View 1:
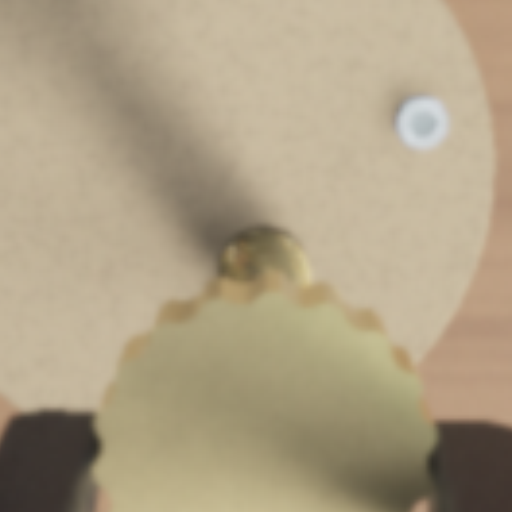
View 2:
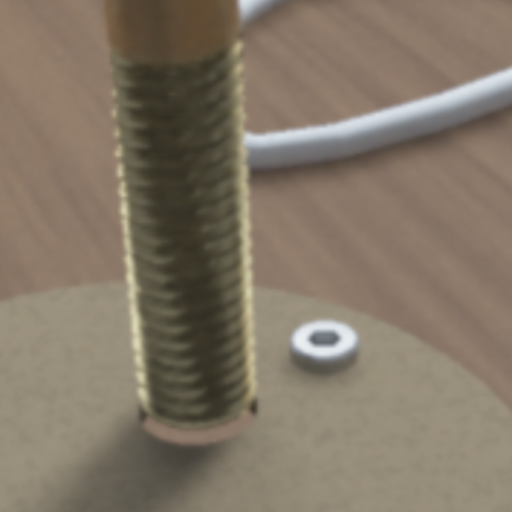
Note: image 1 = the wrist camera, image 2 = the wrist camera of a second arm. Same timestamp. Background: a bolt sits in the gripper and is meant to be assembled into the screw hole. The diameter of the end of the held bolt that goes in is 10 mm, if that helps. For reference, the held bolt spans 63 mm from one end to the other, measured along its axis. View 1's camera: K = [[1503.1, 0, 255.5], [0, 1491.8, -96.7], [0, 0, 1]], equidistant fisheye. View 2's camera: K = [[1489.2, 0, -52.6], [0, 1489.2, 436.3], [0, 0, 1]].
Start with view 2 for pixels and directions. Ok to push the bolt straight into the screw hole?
Yes. It's lined up and straight, so slide it straight in.
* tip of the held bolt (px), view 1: (263, 272)
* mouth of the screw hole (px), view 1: (264, 270)
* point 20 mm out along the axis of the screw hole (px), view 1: (264, 311)
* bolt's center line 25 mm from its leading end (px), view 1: (264, 326)
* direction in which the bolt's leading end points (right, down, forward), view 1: [0.00, 0.04, 1.00]
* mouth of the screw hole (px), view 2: (197, 407)
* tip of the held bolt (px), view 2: (197, 398)
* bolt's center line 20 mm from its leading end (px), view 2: (184, 193)
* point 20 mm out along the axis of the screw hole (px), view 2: (184, 204)
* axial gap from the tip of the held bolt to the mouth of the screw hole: 1.0 mm
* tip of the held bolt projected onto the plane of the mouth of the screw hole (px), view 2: (197, 408)
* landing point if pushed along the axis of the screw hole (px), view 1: (263, 270)
